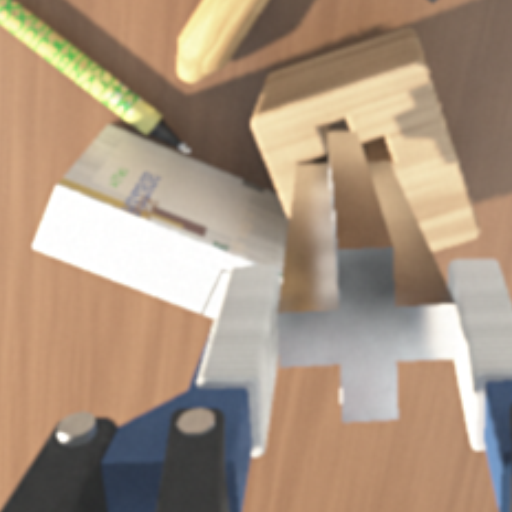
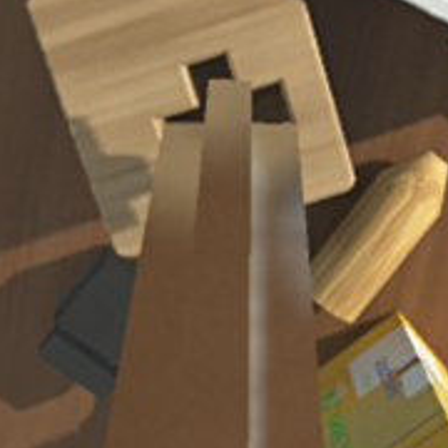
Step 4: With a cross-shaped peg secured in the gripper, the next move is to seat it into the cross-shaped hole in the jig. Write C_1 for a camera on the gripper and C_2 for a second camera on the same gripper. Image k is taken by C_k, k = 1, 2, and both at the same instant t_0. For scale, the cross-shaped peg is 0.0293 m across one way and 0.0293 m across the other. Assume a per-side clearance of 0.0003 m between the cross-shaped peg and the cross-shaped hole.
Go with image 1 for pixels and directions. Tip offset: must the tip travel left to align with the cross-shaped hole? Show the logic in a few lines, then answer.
Tip at [343, 177], cross-shaped hole at [347, 163]
Gap along the axis ≈ 15.6 mm
Pushed straight in, it lands at [344, 158]
Its miss has a component of 2.8 px left
Scale that way ≈ 3.01 px/mm
Offset = 2.8 / 3.01 = 0.9 mm
Answer: No
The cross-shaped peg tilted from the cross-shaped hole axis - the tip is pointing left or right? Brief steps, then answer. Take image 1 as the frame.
Tip at [343, 177]
50 mm back along its center line: [349, 218]
If it were straight, that would be at [341, 254]
The difference has a component of 7.4 px right
At about 3.91 px/mm, that's 7.4 / 3.91 = 1.9 mm
Its back end leans asin(1.9 / 50) = 2° that way, so its tip points left
Answer: Left
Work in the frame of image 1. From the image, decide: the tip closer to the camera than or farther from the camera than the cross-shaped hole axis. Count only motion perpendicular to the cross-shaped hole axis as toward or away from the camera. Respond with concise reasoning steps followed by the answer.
Tip at [343, 177], cross-shaped hole at [347, 163]
Gap along the axis ≈ 15.6 mm
Pushed straight in, it lands at [344, 158]
Its miss has a component of 4.3 px closer to the camera
Scale that way ≈ 2.79 px/mm
Offset = 4.3 / 2.79 = 1.5 mm
Answer: Closer
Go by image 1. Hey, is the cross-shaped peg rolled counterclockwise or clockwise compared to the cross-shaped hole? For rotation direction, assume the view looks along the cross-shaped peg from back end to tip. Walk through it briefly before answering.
Across its tip, its midline runs from [297, 179] to [390, 175]
Matched to the cross-shaped hole, that would run from [299, 193] to [387, 161]
So it's rolled about 17° clockwise
Answer: Clockwise
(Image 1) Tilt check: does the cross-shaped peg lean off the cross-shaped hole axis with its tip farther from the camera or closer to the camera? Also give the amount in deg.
Farther, 11 degrees
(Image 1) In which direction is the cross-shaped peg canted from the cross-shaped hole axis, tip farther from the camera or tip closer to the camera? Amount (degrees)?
Farther, 11 degrees
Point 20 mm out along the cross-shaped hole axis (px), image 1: [346, 187]
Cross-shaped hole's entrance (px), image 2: [224, 121]
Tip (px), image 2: [230, 142]
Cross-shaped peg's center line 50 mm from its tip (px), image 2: [224, 255]
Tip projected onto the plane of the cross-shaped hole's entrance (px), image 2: [228, 127]
